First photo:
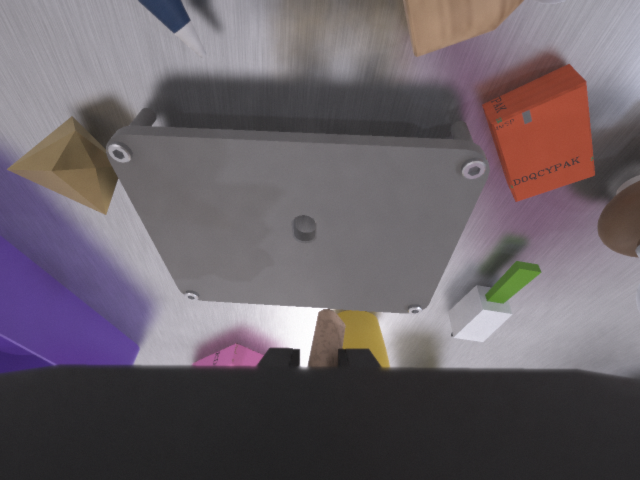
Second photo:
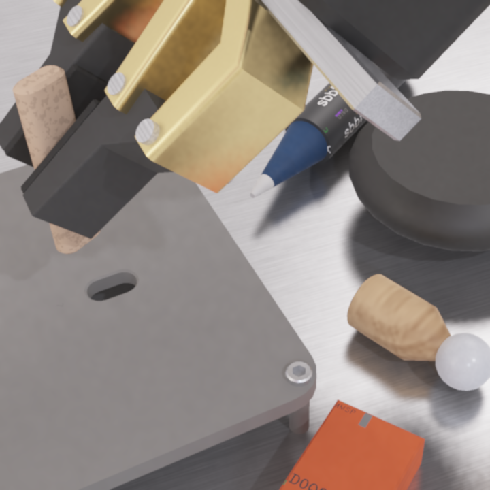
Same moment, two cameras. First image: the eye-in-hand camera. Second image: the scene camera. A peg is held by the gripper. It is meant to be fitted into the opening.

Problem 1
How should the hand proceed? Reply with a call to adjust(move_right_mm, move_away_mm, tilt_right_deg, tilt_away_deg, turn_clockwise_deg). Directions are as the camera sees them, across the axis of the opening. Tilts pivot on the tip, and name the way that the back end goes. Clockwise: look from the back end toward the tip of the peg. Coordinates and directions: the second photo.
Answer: adjust(5.3, 12.4, 1, -6, 27)
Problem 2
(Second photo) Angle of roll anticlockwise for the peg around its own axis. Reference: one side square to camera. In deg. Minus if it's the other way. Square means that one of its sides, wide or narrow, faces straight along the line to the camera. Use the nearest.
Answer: 36
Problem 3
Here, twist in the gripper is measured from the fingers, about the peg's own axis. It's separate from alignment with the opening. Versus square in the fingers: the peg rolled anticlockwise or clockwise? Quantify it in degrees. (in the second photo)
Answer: anticlockwise, 27°
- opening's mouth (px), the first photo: (304, 229)
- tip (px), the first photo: (332, 317)
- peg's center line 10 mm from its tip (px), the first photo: (327, 347)
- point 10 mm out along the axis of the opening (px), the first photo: (301, 251)
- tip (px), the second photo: (79, 240)
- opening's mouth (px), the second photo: (111, 285)
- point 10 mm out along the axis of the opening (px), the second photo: (106, 257)
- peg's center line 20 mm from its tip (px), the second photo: (61, 168)
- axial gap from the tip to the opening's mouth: 29 mm
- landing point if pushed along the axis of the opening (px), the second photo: (98, 324)
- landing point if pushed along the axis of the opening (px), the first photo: (335, 245)
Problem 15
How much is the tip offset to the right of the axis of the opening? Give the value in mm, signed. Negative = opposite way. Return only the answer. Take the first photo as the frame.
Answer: 12
